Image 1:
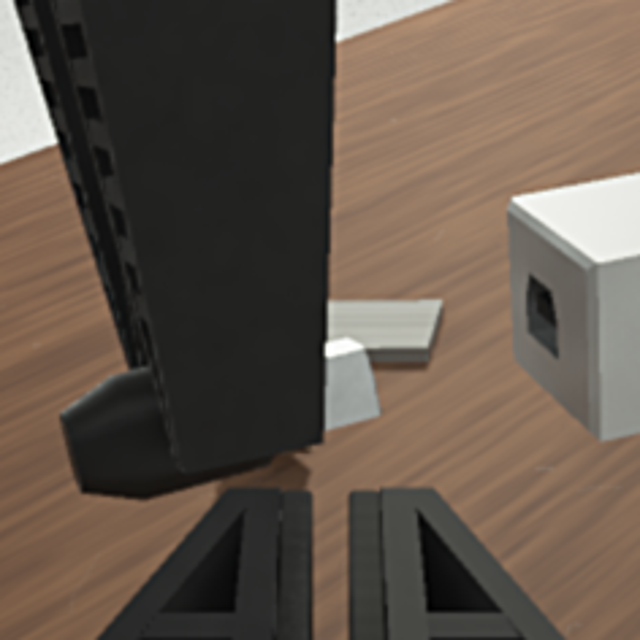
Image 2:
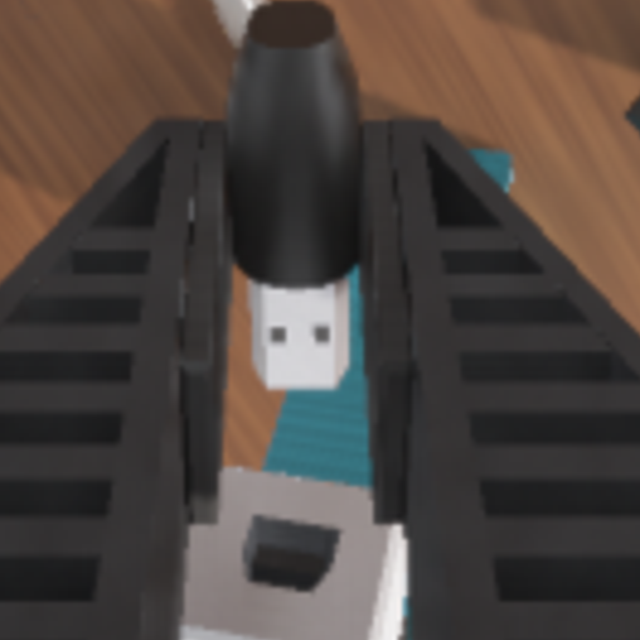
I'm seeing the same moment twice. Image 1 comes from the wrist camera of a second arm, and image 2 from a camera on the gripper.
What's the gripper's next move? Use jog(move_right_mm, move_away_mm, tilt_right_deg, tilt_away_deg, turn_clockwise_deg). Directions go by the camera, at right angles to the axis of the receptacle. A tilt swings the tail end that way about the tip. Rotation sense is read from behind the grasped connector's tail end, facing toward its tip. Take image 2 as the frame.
jog(-1.1, -2.8, 1, -3, 12)
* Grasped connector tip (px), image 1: x=363, y=375
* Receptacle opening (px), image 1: x=541, y=314
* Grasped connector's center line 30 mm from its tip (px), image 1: x=89, y=448
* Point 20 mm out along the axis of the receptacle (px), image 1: x=366, y=350
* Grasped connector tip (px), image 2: x=301, y=361
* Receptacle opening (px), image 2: x=288, y=553
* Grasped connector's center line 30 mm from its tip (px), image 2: x=292, y=46
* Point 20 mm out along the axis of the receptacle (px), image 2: x=287, y=387
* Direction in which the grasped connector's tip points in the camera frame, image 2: [0.02, 0.89, 0.46]
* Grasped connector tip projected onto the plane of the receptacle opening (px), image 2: x=300, y=529
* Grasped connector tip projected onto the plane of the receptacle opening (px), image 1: x=540, y=337
